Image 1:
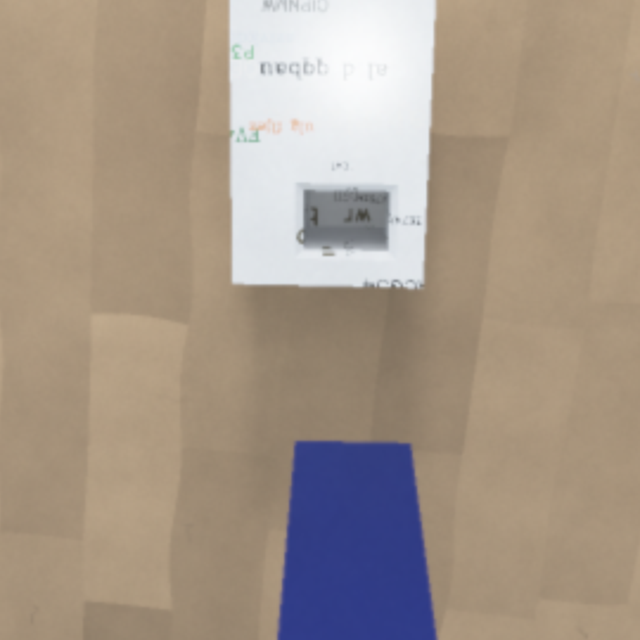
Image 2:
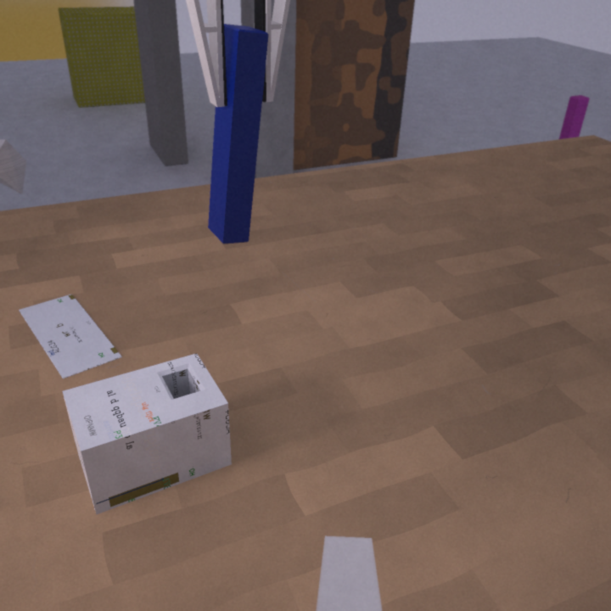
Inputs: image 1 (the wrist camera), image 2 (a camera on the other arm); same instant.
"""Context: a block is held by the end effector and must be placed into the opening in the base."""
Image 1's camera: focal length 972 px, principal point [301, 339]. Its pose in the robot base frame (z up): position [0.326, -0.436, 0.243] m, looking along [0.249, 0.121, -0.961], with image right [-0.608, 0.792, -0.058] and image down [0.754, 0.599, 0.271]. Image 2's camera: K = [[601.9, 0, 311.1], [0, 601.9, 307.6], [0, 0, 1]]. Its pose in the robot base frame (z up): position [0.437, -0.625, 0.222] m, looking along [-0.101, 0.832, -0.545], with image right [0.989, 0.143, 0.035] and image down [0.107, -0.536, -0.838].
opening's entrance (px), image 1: [346, 222]
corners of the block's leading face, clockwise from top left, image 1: [299, 442], [406, 444], [403, 504], [298, 501]

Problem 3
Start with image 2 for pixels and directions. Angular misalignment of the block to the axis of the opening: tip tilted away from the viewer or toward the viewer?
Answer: toward

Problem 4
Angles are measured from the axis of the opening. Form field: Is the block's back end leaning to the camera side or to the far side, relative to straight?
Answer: The back end leans 3° to the far side.
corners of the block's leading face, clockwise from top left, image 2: [209, 229], [232, 227], [246, 242], [223, 244]
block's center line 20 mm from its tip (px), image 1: [353, 552]
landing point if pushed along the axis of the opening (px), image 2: [233, 361]
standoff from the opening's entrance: 67.9 mm
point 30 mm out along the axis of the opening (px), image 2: [175, 327]

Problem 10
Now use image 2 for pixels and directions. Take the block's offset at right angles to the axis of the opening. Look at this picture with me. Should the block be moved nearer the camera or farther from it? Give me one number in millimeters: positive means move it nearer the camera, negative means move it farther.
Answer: +10.7 mm
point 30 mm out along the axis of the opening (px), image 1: [343, 247]
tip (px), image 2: [228, 235]

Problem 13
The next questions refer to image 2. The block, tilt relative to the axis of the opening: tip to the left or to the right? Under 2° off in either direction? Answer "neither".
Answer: left

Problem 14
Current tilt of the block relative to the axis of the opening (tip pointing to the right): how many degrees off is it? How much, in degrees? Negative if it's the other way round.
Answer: -7
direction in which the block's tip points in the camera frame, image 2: [-0.14, 0.87, 0.47]
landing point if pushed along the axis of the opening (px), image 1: [354, 347]

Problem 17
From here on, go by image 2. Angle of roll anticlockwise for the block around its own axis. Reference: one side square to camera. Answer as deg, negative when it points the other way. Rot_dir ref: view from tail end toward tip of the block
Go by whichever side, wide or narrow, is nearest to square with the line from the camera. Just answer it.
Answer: +24
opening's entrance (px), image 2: [180, 380]
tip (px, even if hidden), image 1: [351, 473]
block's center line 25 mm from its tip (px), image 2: [232, 178]

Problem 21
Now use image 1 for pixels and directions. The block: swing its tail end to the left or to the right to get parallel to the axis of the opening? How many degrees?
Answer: 1° left

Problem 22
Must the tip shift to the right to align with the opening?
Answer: no

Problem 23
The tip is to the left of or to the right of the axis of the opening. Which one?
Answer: right
